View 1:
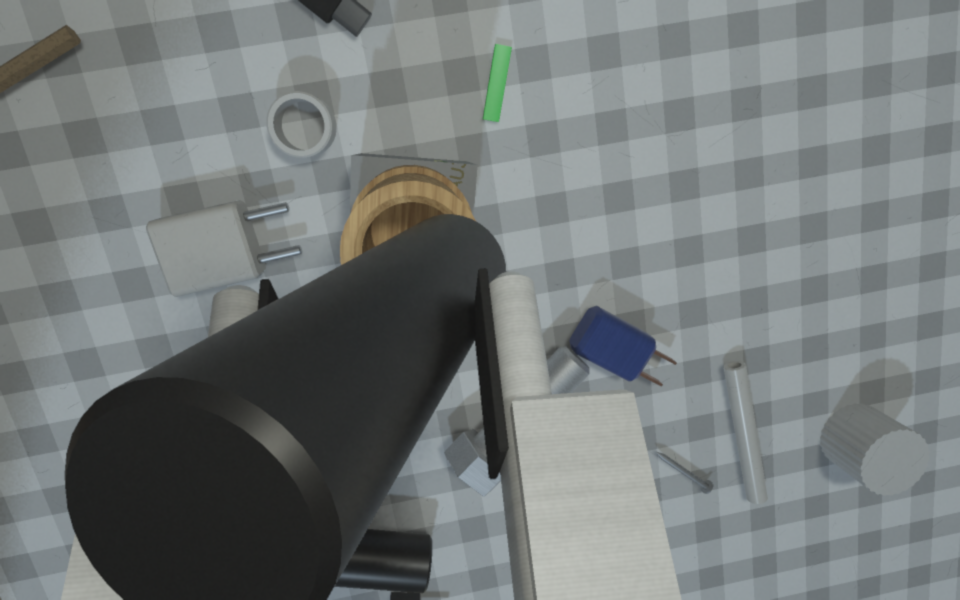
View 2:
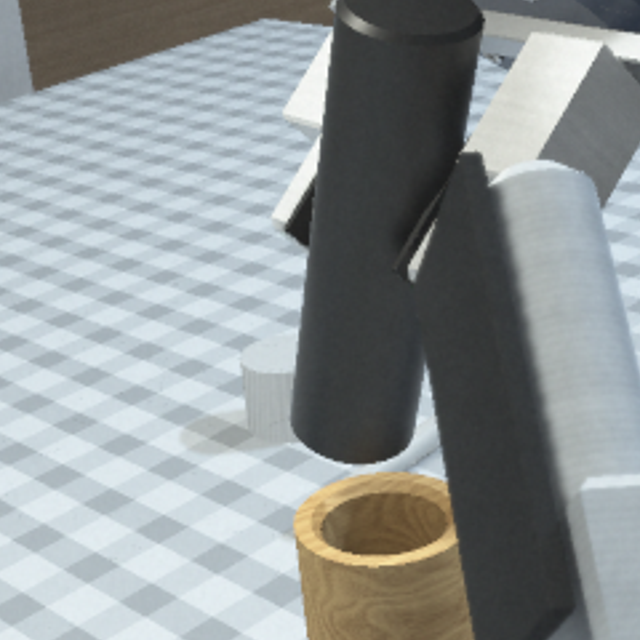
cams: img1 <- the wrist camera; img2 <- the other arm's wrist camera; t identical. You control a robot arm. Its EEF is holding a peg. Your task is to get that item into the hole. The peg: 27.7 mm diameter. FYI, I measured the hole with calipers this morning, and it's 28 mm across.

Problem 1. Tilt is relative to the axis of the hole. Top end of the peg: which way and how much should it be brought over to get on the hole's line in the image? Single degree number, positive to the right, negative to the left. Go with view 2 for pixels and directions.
-11°

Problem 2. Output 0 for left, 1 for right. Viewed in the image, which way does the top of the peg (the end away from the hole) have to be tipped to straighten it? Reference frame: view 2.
0

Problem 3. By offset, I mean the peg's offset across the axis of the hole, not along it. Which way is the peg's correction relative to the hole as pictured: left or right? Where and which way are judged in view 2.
Right

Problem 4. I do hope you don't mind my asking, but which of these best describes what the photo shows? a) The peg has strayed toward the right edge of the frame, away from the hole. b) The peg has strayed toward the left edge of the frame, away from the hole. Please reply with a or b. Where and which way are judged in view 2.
b

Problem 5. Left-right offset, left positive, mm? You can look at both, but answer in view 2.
4.9 mm

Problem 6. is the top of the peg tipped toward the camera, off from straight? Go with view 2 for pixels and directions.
yes

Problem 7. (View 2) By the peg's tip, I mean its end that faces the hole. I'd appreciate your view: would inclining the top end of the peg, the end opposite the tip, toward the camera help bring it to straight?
No

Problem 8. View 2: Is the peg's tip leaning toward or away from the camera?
It's leaning away from the camera.

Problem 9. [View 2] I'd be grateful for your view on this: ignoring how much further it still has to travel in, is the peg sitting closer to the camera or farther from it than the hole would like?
farther

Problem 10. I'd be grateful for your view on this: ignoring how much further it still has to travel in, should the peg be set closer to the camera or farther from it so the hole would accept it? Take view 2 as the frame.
closer
